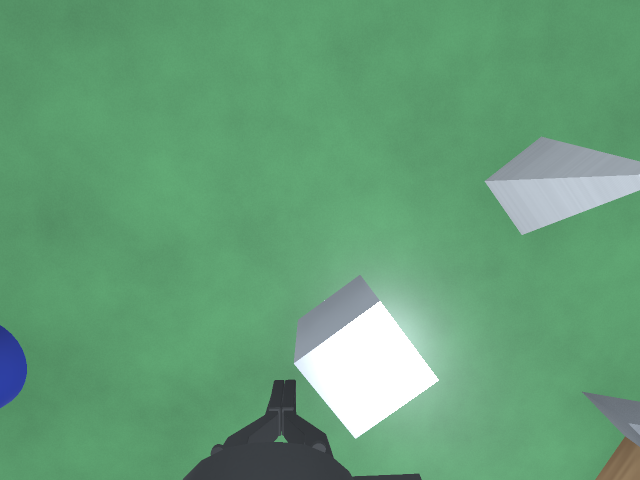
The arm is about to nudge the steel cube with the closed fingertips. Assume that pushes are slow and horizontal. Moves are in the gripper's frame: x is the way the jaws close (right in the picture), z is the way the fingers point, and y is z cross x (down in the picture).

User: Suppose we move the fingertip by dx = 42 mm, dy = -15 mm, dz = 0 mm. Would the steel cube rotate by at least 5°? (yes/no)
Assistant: yes

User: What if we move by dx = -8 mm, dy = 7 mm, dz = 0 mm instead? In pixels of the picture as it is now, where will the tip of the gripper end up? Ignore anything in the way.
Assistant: (271, 404)

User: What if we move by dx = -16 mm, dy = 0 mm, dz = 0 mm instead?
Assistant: (256, 392)
